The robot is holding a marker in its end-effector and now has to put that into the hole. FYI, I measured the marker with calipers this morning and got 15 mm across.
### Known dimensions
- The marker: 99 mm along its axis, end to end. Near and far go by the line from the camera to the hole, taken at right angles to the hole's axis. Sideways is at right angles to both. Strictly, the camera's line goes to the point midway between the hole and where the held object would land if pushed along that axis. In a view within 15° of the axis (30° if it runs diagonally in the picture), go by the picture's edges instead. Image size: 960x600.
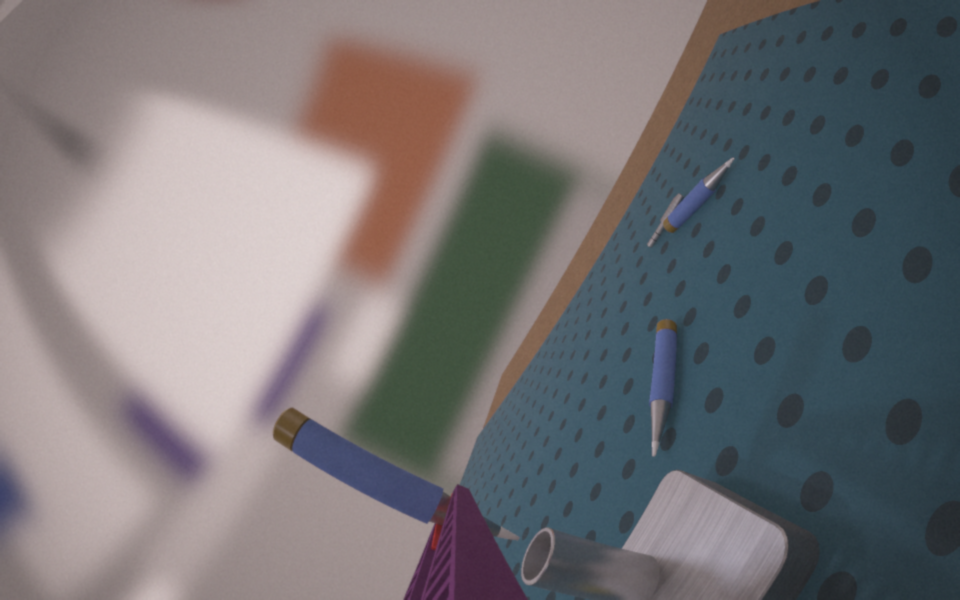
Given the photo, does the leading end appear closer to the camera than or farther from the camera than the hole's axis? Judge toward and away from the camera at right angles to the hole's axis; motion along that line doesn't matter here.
Farther
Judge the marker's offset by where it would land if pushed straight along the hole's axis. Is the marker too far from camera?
Yes
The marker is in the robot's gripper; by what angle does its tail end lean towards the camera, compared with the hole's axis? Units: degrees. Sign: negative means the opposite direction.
0
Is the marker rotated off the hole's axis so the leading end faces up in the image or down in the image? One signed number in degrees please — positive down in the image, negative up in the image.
0
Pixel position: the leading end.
(518, 538)
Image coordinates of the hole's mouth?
(536, 555)
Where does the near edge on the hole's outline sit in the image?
(547, 559)
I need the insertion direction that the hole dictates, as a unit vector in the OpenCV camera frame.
[0.90, 0.44, -0.02]
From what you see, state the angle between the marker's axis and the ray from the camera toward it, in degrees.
70 deg
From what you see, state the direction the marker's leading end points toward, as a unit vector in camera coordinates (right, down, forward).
[0.90, 0.44, -0.02]
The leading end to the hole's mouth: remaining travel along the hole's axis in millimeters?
6.8 mm
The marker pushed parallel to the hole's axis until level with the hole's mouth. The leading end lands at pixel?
(534, 543)
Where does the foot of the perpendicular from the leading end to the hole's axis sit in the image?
(520, 550)
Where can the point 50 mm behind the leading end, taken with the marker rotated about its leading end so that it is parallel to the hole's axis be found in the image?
(394, 487)
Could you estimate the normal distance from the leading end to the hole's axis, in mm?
7.6 mm
